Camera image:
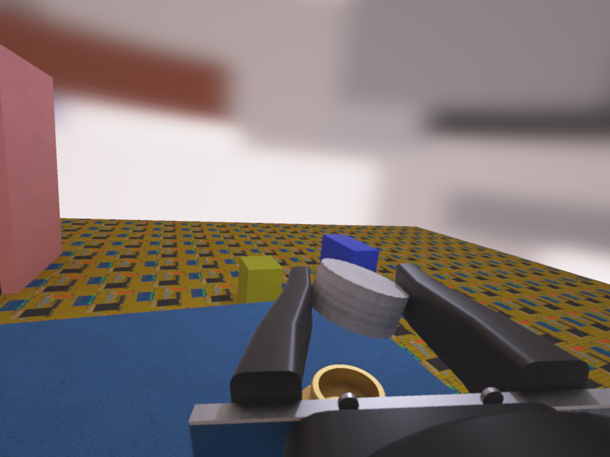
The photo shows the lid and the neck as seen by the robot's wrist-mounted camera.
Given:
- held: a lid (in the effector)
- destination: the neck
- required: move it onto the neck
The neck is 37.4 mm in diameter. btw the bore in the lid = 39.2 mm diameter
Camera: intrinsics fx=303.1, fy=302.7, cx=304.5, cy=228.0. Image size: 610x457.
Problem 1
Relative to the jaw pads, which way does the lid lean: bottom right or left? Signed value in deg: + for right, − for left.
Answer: -21

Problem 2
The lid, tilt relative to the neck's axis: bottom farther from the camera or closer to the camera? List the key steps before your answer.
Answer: Bottom at [349, 313]
10 mm back along its center line: [357, 294]
If it were straight, that would be at [352, 293]
The difference has a component of 1.0 px farther from the camera
At about 0.8 px/mm, that's 1.0 / 0.8 = 1.2 mm
Its upper end leans asin(1.2 / 10) = 7° that way, so its bottom points closer to the camera
=> closer

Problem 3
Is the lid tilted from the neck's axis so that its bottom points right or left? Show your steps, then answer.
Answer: Bottom at [349, 313]
10 mm back along its center line: [357, 294]
If it were straight, that would be at [352, 293]
The difference has a component of 4.6 px right
At about 2.14 px/mm, that's 4.6 / 2.14 = 2.1 mm
Its upper end leans asin(2.1 / 10) = 12° that way, so its bottom points left
=> left

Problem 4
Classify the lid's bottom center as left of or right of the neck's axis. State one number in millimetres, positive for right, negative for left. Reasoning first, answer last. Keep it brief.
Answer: Bottom at [349, 313], neck at [348, 387]
Gap along the axis ≈ 39.4 mm
Pushed straight on, it lands at [339, 384]
Its miss has a component of 9.3 px left
Scale that way ≈ 2.03 px/mm
Offset = 9.3 / 2.03 = 4.6 mm
=> -4.6

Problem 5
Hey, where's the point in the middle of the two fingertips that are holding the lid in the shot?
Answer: [352, 286]

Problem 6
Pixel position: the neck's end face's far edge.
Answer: [351, 366]

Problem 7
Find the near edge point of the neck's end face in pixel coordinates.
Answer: [345, 414]

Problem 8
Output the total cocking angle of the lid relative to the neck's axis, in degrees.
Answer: 14°
